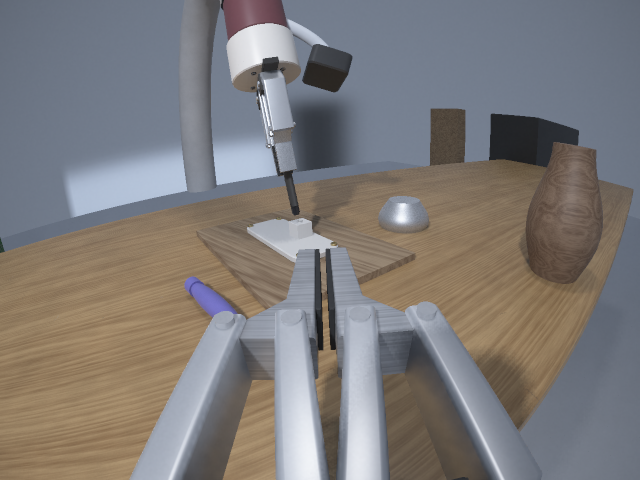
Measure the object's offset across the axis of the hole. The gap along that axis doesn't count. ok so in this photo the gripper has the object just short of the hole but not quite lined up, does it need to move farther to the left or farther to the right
farther to the right
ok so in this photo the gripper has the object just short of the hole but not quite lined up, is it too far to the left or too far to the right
too far to the left
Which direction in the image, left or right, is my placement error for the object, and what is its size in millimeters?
Left, 3 mm
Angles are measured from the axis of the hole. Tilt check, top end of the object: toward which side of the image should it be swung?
Right
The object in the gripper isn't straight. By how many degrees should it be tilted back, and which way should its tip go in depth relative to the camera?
15.1°, tip away from the camera
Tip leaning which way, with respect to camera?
Toward the camera.
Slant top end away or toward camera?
toward
